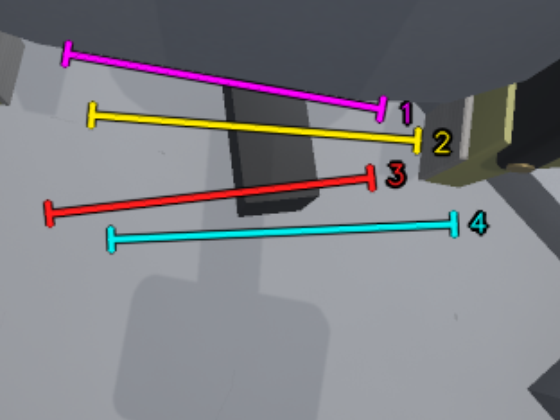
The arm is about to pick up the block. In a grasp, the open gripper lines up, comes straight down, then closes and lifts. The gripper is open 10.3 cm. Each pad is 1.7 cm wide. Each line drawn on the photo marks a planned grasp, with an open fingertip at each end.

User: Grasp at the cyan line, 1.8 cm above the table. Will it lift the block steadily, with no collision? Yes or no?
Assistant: No
